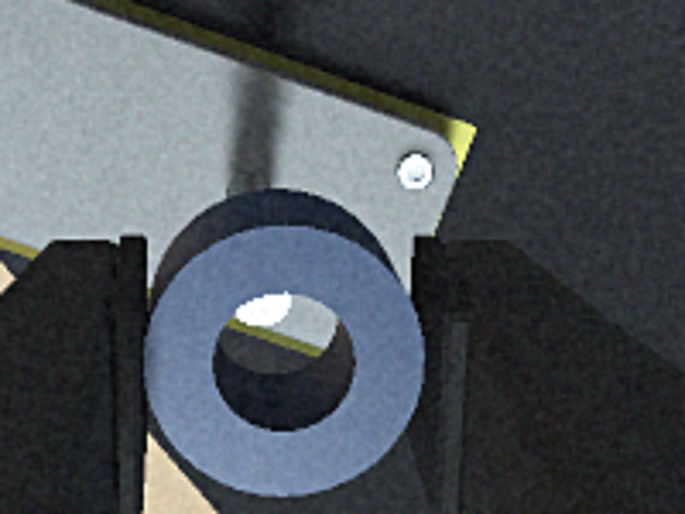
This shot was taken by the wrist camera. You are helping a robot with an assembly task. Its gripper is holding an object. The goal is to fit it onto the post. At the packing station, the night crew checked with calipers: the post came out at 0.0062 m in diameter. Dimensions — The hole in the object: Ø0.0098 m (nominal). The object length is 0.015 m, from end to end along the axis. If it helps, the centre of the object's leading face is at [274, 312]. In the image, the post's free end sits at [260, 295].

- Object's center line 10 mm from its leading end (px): [280, 346]
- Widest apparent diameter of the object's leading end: 251 px
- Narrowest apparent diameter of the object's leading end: 242 px
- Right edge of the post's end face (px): [291, 295]
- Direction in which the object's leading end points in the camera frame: [0.00, -0.26, 0.96]
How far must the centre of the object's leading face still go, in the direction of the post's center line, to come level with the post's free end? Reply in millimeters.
Hard to tell from nearly end-on: probably 29 to 48 mm. A look from the side would help.
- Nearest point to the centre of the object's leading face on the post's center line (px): [274, 427]
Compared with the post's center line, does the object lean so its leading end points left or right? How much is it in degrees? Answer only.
Left, 1 deg
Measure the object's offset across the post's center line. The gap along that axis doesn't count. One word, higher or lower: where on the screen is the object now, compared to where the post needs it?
higher
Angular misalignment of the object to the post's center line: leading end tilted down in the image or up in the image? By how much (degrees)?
Down, 1 deg
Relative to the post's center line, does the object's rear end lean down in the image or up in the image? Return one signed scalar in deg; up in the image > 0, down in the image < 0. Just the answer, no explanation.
1
